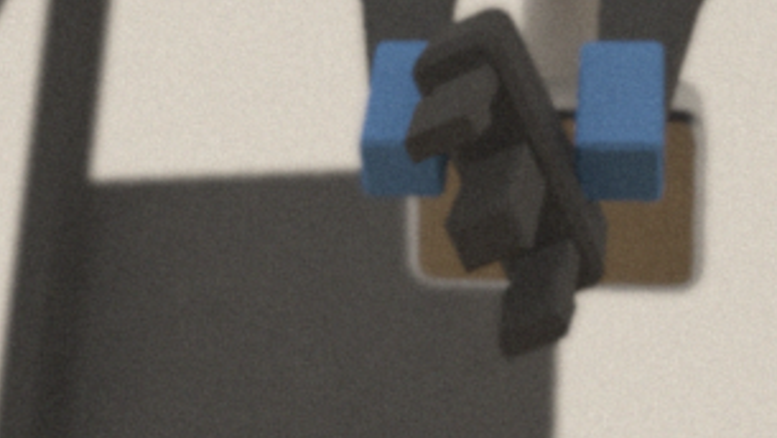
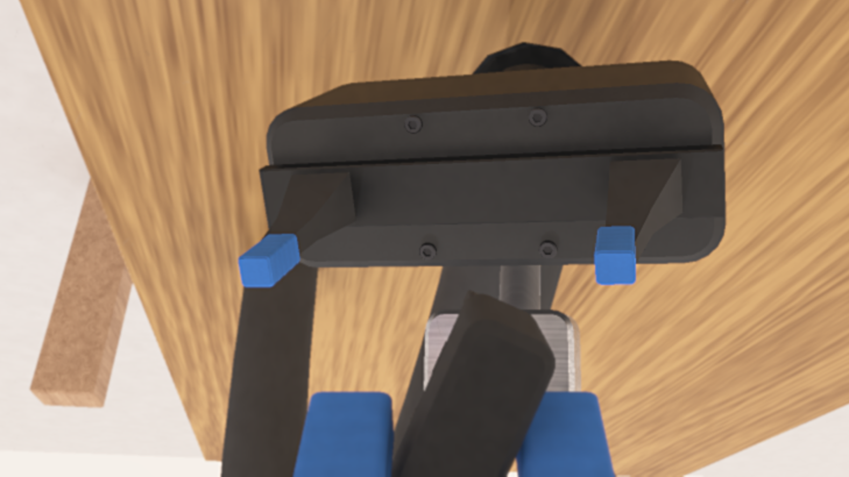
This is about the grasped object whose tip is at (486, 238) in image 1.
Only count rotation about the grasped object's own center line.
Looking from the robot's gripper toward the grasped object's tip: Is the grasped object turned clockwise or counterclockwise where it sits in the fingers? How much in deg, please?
clockwise, 24 degrees

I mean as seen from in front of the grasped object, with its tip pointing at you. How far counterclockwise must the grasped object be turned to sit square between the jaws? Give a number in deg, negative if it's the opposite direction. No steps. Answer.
-24

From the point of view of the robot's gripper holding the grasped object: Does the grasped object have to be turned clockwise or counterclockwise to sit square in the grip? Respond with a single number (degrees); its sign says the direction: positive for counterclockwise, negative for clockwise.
24
